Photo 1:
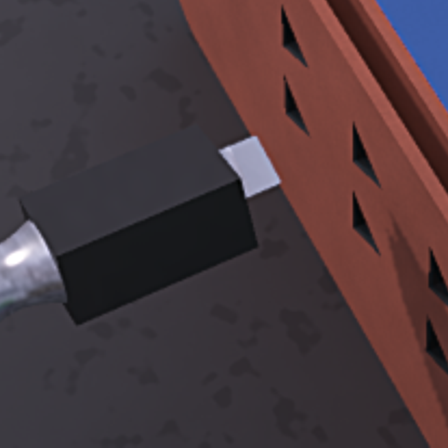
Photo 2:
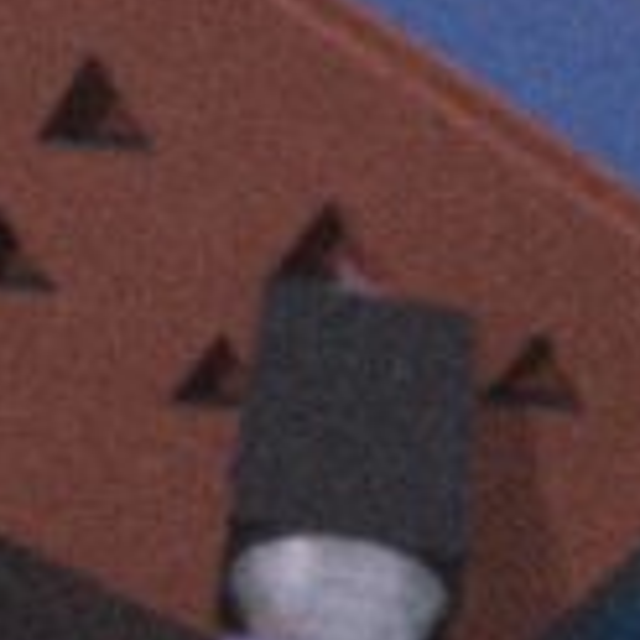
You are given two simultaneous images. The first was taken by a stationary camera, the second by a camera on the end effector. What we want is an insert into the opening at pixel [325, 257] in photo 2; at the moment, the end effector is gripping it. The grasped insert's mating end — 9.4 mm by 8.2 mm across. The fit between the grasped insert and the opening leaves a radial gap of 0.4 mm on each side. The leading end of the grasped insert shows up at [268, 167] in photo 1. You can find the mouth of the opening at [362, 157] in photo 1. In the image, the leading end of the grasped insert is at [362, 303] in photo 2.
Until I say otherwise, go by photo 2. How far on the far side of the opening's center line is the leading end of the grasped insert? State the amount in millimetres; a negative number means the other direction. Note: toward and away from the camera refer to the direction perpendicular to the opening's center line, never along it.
-7
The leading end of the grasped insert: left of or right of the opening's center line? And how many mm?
Right, 4 mm
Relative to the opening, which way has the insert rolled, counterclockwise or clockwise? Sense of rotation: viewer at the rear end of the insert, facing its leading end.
Counterclockwise
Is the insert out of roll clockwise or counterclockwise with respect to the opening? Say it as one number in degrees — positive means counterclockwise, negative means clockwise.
+25
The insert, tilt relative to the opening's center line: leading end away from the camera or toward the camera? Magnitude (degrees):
0°
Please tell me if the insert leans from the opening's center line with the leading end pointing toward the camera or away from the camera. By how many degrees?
0°
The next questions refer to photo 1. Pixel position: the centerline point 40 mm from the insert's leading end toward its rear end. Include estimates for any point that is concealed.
[36, 265]
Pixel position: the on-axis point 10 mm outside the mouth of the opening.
[308, 180]
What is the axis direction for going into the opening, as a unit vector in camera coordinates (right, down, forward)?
[0.89, -0.34, 0.30]
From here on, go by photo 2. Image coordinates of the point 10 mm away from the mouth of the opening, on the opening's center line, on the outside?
[319, 317]
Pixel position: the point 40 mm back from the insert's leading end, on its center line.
[337, 608]
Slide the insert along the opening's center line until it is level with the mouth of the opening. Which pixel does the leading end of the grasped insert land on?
[370, 199]
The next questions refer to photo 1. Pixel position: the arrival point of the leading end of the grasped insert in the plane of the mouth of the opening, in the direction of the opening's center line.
[361, 127]
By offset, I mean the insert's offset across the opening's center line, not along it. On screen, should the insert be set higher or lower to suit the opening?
lower
